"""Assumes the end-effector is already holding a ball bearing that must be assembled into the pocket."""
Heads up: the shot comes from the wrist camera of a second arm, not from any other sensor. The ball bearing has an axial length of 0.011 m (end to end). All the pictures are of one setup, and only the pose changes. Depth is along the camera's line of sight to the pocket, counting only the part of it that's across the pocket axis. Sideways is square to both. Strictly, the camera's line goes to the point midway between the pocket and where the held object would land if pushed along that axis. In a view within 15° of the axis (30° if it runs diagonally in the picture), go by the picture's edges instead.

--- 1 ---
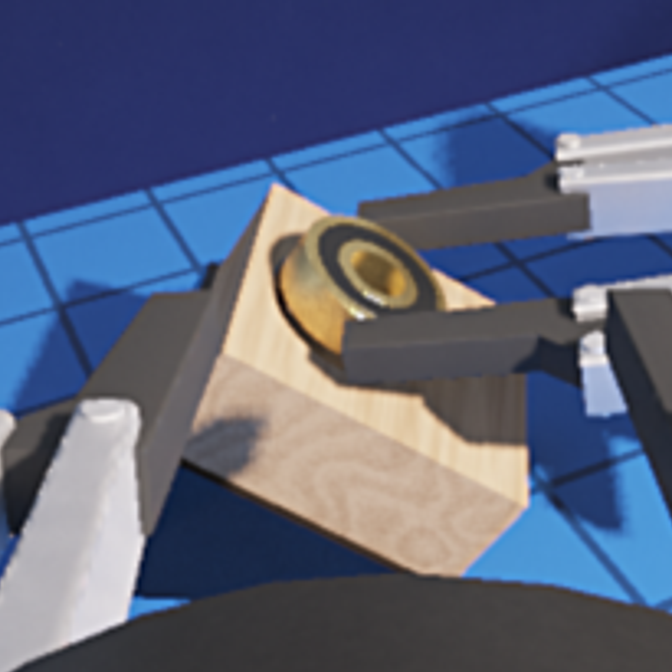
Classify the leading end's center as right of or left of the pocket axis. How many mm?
0 mm
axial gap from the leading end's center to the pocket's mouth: 2 mm

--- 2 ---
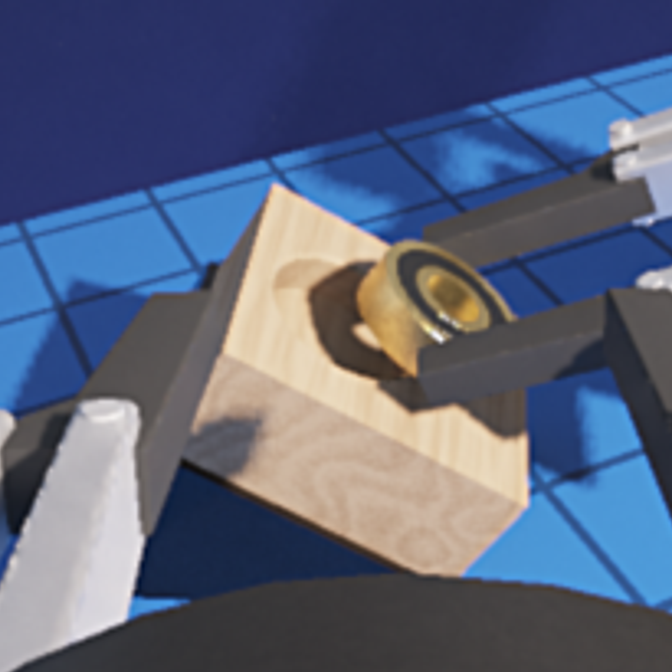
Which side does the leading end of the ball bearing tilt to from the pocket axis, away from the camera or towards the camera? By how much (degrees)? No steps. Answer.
towards, 3 deg
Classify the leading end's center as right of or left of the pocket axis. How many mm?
right, 16 mm
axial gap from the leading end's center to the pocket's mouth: 5 mm

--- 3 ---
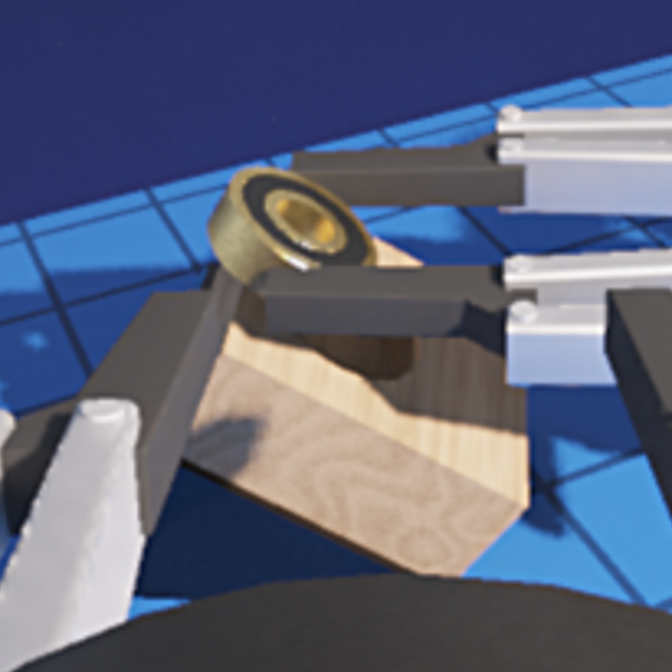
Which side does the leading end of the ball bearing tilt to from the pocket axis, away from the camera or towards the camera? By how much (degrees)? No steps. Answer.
towards, 4 deg
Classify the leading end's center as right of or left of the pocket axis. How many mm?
left, 19 mm
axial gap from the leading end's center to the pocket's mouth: 5 mm

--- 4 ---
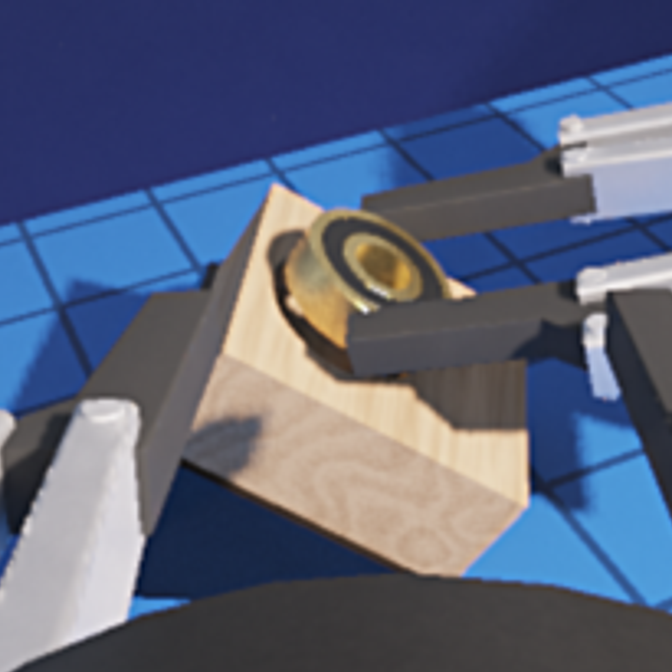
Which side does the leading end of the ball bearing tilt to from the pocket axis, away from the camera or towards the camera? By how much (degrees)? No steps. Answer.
0 deg
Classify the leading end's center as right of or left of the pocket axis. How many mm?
0 mm
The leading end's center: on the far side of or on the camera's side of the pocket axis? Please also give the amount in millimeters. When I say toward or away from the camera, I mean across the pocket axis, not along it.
0 mm
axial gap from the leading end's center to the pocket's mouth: 5 mm

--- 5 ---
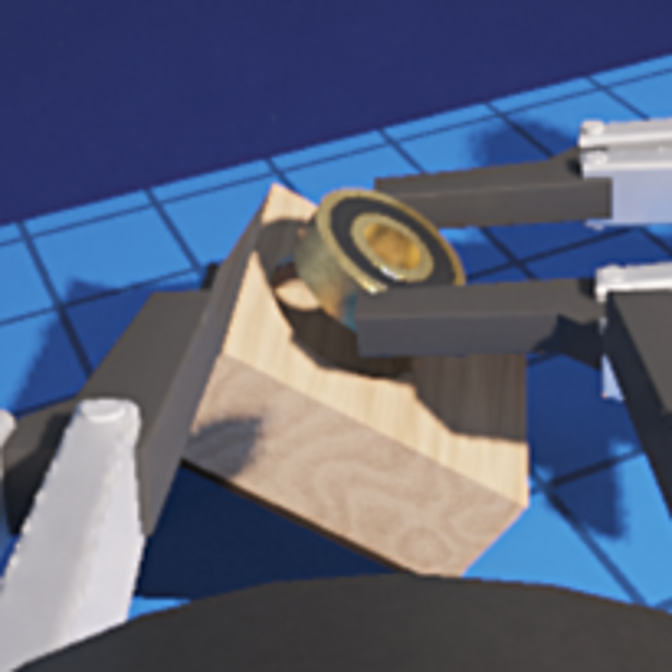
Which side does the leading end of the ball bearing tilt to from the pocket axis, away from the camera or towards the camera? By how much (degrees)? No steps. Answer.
away, 1 deg
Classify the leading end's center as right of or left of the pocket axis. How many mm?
left, 1 mm
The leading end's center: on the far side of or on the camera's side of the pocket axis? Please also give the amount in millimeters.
camera's side, 2 mm
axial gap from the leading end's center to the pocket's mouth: 11 mm

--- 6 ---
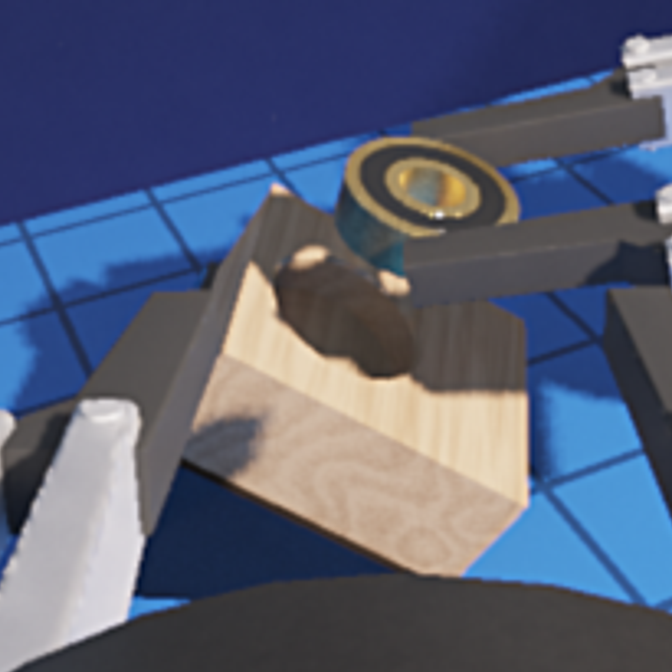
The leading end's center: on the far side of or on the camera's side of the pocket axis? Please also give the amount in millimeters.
camera's side, 6 mm
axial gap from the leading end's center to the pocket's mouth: 32 mm

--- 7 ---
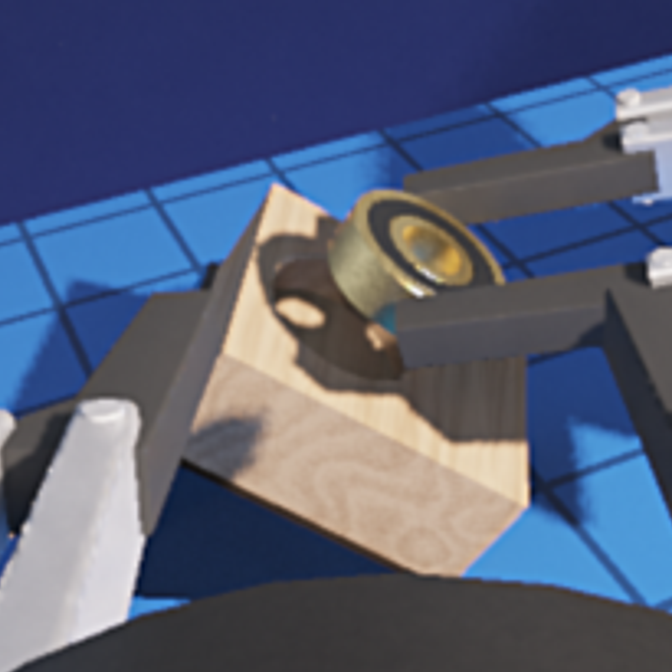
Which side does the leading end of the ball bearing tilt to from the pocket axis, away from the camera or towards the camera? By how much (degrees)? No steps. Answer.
towards, 2 deg
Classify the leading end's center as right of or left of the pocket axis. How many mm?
right, 6 mm
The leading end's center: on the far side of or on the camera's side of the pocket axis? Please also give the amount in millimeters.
camera's side, 12 mm
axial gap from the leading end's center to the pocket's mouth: 22 mm

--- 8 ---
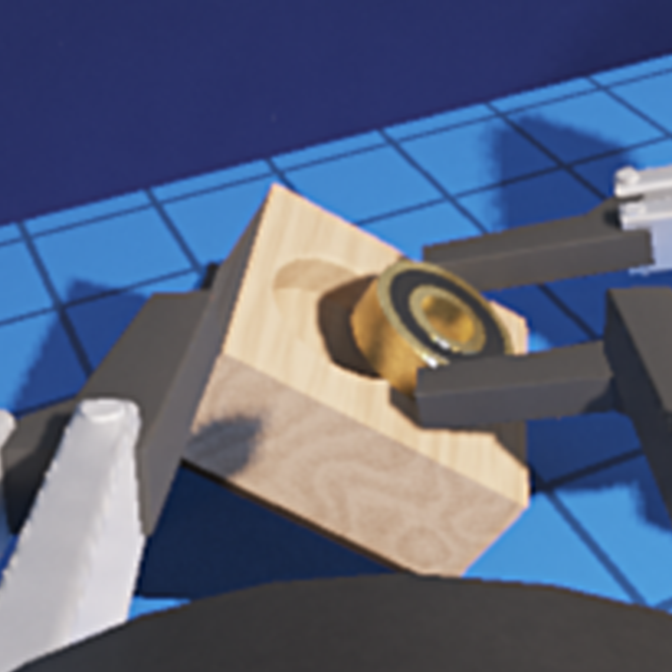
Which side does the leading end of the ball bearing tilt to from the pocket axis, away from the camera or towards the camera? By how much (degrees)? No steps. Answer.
0 deg
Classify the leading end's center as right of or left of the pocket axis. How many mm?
right, 18 mm
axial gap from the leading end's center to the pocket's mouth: 0 mm
